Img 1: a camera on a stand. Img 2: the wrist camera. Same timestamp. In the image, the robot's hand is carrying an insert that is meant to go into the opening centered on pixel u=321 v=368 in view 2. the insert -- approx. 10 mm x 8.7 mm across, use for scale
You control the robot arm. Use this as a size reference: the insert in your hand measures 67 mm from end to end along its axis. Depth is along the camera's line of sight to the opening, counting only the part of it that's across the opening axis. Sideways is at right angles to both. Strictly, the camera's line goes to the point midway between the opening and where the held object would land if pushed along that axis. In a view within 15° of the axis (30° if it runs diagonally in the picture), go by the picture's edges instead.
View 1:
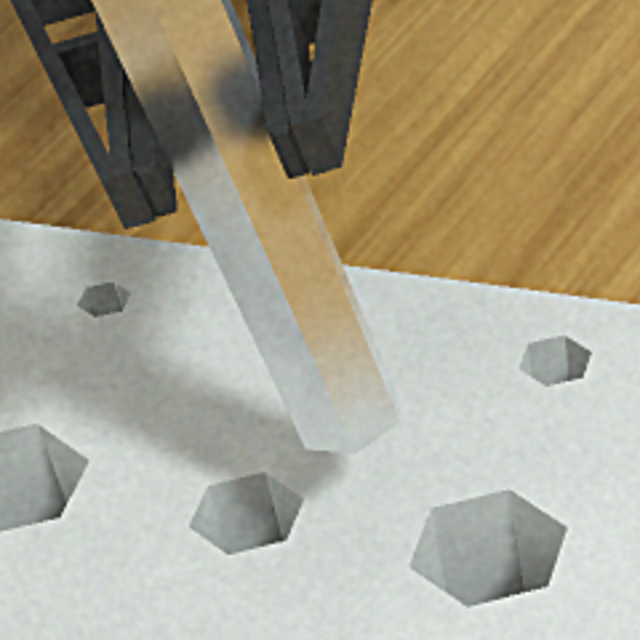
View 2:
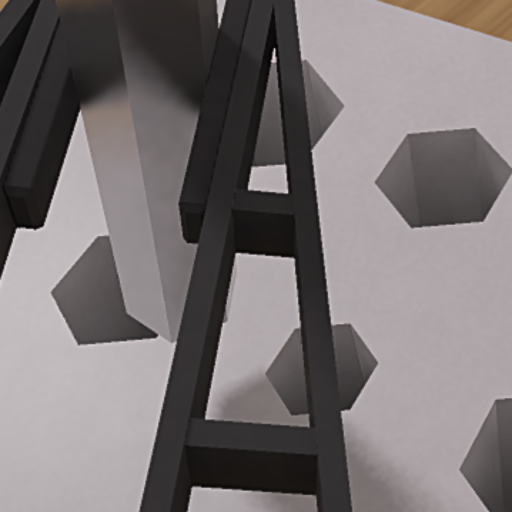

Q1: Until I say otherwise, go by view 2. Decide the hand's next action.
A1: Swing the insert's top 7 degrees left and 8 degrees farther from the camera, pivoting on its lower end. Turn it 24 degrees clockwise, as seen from its top. Move the insert 9.4 mm right and 5.9 mm closer to the camera. Then slide it straight in.
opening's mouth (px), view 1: (246, 513)
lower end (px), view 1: (350, 417)
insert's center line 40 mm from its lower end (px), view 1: (172, 22)
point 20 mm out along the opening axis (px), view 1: (201, 348)
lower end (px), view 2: (182, 292)
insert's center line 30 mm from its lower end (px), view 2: (152, 83)
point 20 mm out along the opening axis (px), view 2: (287, 245)
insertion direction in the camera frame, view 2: [0.03, 0.68, 0.73]
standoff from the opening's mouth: 10.9 mm
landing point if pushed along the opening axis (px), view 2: (208, 355)
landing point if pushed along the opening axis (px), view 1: (368, 503)
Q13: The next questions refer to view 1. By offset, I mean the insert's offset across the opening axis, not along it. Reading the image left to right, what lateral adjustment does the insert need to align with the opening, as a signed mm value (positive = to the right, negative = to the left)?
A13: -11.0 mm
